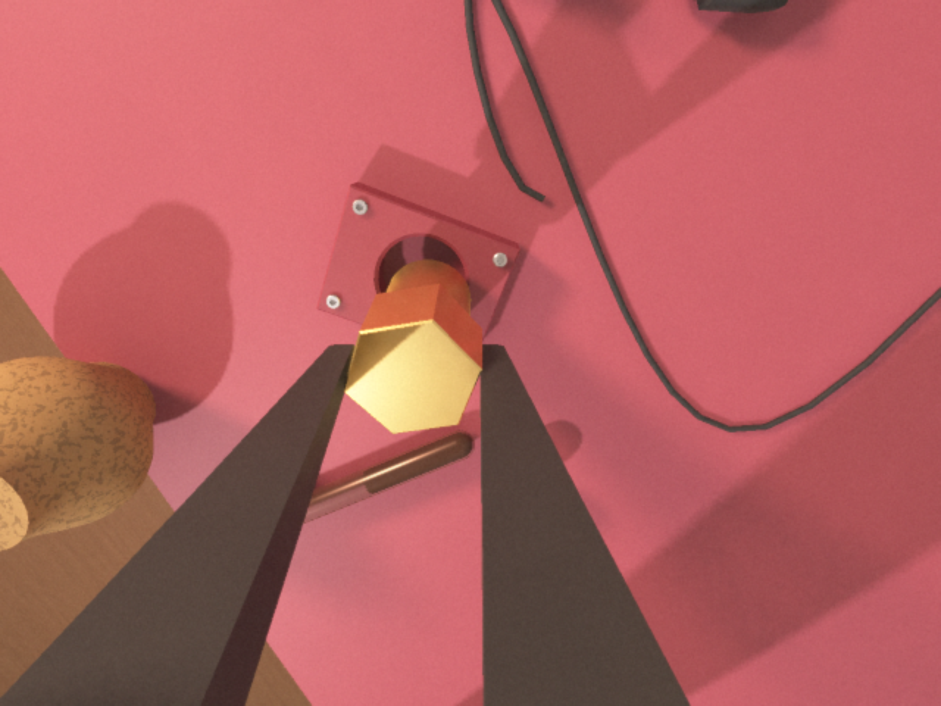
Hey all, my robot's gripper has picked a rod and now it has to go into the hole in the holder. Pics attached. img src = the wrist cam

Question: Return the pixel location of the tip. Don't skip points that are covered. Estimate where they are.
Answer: [429, 297]
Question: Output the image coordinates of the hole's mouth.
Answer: [421, 281]
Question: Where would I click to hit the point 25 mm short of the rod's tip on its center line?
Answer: [422, 328]
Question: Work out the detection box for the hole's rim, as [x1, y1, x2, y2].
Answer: [377, 237, 465, 323]
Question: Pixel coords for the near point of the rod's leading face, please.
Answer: [440, 265]
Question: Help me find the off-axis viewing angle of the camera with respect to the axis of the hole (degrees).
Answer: 16
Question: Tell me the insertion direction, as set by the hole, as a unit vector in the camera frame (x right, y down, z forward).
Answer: [0.01, -0.39, 0.92]
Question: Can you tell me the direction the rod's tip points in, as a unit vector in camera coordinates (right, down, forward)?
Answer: [0.02, -0.49, 0.87]
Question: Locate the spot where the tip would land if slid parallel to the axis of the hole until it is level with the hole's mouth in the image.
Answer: [430, 296]
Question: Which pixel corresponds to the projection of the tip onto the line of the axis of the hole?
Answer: [421, 282]
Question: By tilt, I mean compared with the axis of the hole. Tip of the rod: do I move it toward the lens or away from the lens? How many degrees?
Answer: Away from the lens, 7°
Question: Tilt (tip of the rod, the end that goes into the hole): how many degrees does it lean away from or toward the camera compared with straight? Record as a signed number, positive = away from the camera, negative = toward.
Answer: -7°
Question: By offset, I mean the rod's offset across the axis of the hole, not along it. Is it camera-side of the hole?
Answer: No.
